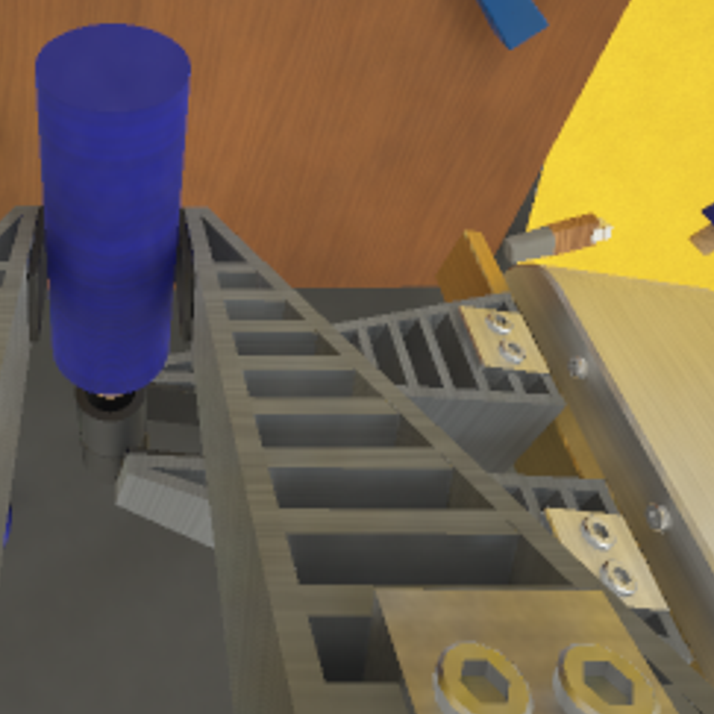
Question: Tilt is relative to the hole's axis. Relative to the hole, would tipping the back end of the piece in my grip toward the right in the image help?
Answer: No
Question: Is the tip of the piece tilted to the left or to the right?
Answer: The tip is tilted to the left.
